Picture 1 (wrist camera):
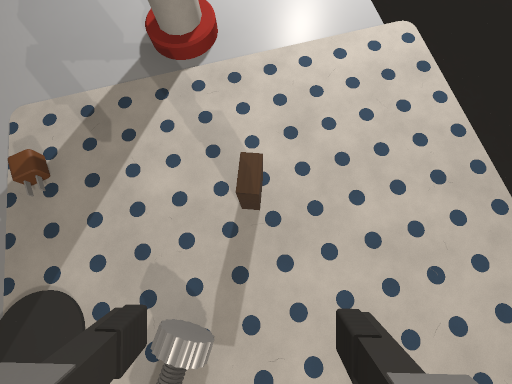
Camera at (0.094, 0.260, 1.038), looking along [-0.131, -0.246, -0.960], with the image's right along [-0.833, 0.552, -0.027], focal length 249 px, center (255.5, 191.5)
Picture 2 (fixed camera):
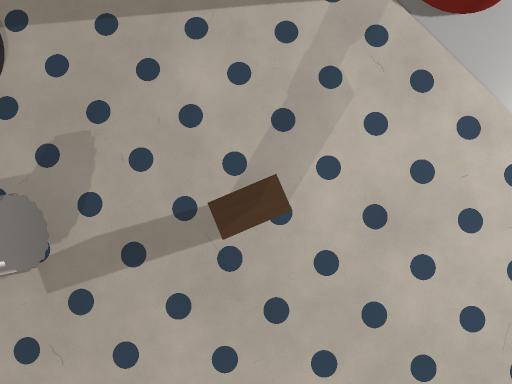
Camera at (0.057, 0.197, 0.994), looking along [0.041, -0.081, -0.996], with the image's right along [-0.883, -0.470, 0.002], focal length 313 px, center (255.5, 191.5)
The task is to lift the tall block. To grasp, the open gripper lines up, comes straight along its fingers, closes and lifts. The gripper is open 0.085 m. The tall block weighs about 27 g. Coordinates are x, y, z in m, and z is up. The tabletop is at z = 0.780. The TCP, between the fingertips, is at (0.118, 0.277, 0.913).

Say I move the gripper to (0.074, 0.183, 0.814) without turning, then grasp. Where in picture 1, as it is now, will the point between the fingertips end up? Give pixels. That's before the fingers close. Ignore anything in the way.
(234, 181)

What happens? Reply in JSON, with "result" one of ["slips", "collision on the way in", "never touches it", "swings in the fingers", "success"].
{"result": "success"}
